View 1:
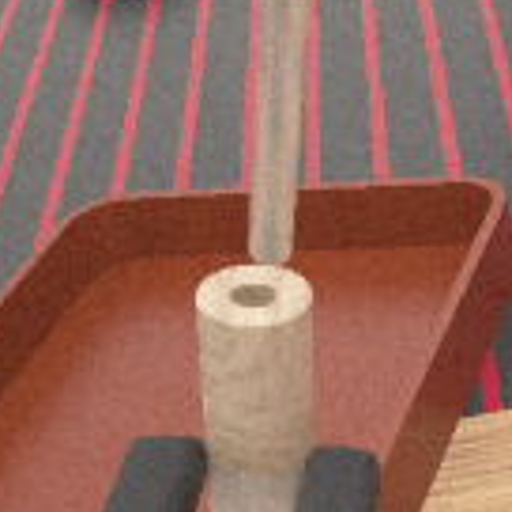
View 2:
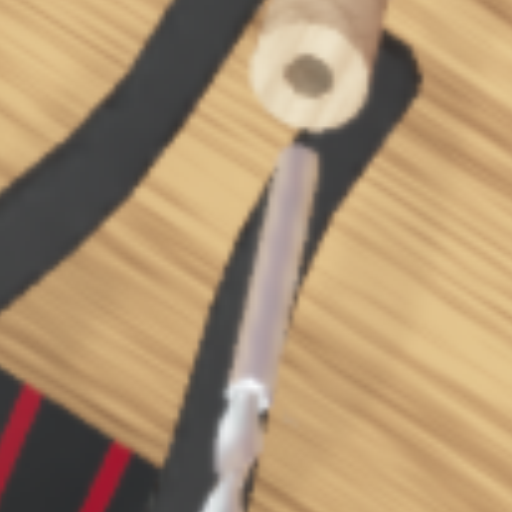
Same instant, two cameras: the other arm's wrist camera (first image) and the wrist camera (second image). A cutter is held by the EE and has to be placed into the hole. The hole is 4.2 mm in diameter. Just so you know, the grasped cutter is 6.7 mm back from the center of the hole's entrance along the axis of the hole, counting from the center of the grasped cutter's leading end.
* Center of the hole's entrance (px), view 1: [254, 294]
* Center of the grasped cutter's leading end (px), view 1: [269, 253]
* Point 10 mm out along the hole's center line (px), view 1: [250, 196]
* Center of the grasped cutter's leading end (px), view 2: [299, 158]
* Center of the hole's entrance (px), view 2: [309, 77]
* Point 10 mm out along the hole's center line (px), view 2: [293, 132]
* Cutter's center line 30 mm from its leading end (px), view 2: [246, 415]
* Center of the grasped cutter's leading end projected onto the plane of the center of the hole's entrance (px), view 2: [309, 121]
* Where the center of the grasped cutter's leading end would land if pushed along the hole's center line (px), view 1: [272, 319]

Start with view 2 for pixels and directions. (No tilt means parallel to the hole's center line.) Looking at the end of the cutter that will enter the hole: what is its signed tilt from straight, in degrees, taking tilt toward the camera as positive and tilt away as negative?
12.2°

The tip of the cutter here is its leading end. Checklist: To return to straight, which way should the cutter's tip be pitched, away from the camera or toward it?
The tip should be pitched 12.2° away from the camera.

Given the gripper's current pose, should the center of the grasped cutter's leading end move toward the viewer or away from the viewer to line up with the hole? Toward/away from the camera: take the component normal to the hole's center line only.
Toward
